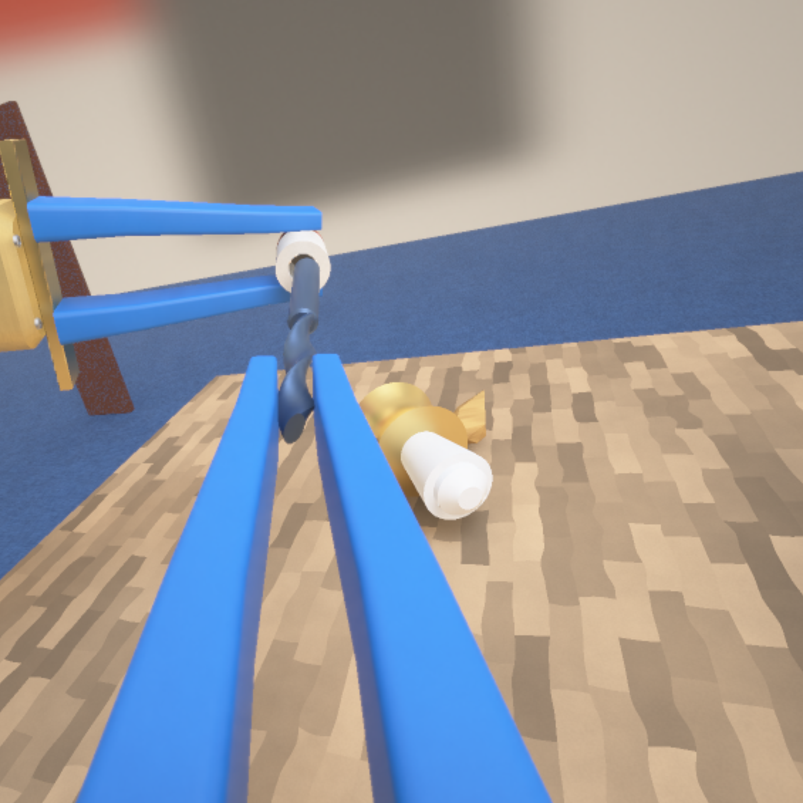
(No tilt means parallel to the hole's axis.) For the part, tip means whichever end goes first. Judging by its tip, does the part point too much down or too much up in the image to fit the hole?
up

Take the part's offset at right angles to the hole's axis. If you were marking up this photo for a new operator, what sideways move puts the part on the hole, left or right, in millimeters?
Left, 1.7 mm

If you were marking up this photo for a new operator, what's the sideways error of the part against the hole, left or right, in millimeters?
Right, 1.7 mm

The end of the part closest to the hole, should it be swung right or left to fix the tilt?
It should be swung left.
